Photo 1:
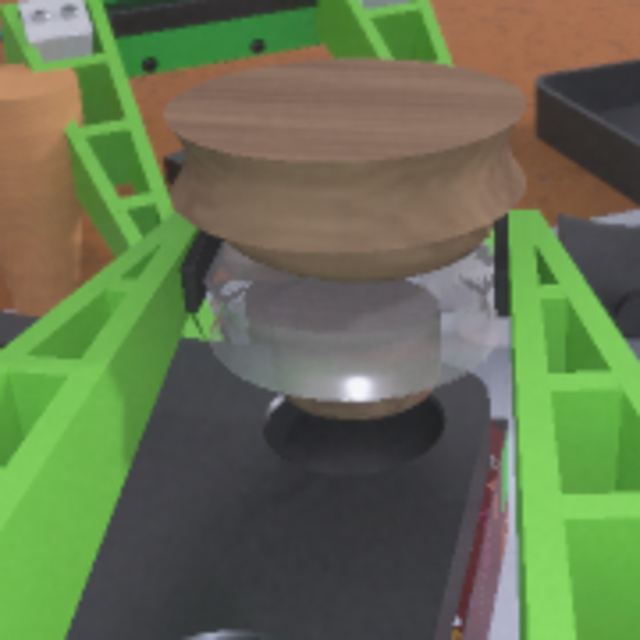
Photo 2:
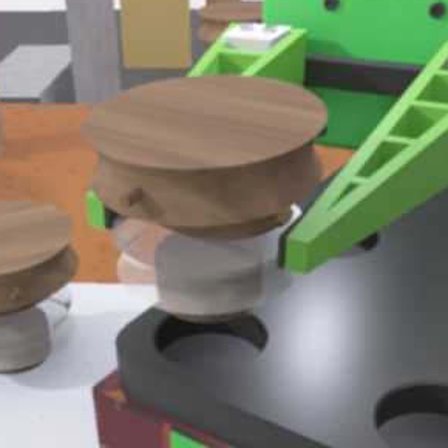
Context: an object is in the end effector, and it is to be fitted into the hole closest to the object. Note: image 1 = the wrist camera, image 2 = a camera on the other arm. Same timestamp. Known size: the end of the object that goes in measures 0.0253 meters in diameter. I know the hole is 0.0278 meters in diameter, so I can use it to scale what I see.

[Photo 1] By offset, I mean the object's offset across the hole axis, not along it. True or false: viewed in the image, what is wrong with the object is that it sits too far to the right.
True
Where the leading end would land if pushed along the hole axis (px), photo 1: [361, 430]
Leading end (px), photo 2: [209, 294]
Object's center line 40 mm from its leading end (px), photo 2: [204, 134]
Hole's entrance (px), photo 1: [353, 420]
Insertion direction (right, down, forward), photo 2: [0.05, 0.79, 0.61]
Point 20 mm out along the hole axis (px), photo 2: [209, 263]
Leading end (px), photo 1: [357, 378]

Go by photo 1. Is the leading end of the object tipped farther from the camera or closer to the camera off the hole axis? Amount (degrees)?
Closer, 2 deg
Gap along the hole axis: 9.9 mm

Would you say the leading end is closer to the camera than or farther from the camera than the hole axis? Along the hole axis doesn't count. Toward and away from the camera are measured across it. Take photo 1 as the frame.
Closer

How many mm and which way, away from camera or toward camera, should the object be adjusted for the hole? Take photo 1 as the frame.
2.9 mm away from the camera.
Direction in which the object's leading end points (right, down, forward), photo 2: [0.08, 0.76, 0.64]
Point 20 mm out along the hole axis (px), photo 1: [346, 312]
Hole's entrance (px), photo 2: [210, 334]
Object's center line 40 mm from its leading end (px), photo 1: [346, 129]
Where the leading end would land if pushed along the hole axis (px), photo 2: [209, 327]

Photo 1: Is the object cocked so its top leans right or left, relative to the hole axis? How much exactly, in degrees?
0 deg

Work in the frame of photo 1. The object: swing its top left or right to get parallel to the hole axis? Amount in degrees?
0 deg

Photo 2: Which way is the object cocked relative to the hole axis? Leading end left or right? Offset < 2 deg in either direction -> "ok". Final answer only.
ok
